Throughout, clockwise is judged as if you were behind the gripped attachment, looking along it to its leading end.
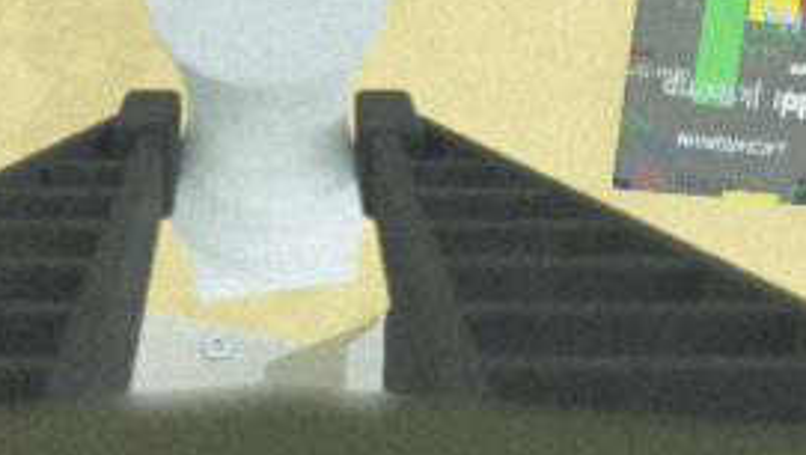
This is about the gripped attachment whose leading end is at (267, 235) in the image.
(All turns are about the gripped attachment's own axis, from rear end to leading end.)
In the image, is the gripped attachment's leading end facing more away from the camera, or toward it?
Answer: Away
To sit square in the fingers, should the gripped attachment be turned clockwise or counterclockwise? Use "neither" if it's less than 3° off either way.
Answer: Clockwise
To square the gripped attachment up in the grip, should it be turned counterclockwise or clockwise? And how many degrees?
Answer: Clockwise, 8.2°
